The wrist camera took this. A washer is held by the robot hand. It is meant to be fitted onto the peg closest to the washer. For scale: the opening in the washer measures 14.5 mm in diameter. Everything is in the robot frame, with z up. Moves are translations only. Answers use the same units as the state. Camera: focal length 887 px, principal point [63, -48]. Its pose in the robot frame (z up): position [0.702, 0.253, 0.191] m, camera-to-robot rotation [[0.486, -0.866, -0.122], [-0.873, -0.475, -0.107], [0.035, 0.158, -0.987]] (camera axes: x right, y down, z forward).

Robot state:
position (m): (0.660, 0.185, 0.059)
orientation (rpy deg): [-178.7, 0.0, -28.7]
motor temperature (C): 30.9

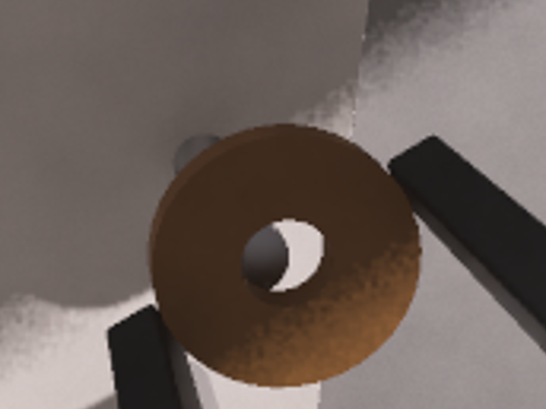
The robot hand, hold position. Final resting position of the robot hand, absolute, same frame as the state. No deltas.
(0.660, 0.185, 0.059)
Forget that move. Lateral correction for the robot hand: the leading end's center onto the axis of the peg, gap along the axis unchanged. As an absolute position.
(0.655, 0.187, 0.059)
